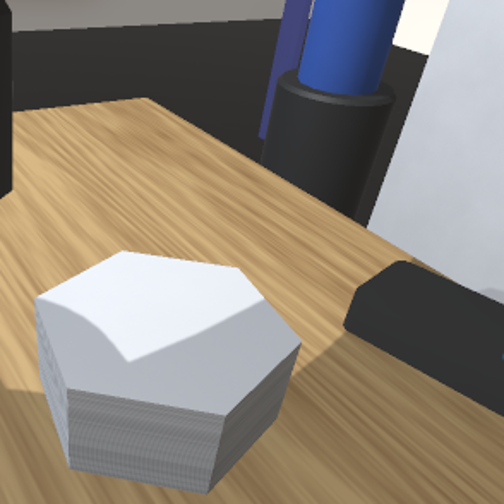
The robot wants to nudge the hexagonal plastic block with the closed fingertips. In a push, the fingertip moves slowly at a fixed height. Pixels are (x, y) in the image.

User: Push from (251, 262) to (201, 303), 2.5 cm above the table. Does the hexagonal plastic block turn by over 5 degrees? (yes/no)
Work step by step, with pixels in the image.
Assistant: In the image, it goes mostly left.
The center of mass is at (160, 360). Projected to the push's height, it's at (162, 340).
The push's line passes through the center of mass.
Pushing left, through the center of mass, slides it with almost no turn.
Answer: no
